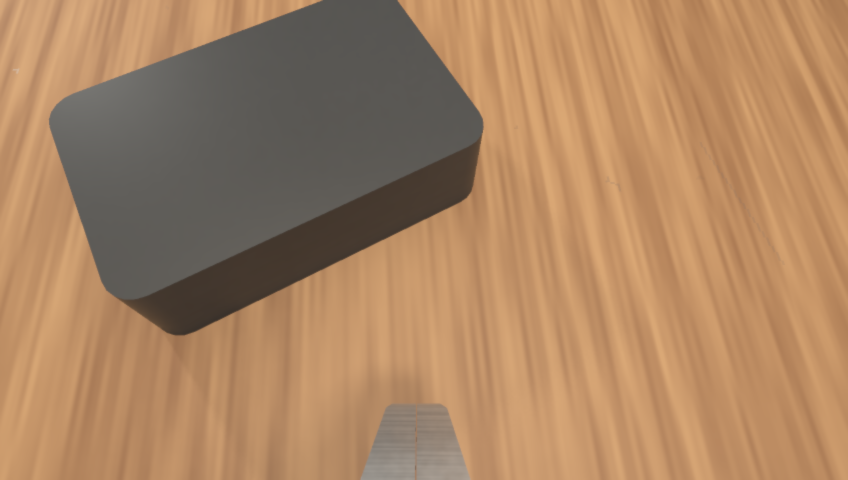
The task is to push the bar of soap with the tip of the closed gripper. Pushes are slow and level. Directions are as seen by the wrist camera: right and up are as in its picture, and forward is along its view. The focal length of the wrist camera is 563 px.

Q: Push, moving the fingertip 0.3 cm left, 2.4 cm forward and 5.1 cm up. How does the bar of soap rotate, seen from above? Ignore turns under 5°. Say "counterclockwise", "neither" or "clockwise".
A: counterclockwise

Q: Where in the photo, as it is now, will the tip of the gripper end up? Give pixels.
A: (406, 159)

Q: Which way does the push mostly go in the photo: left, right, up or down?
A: up

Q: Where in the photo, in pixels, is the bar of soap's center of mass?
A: (279, 151)
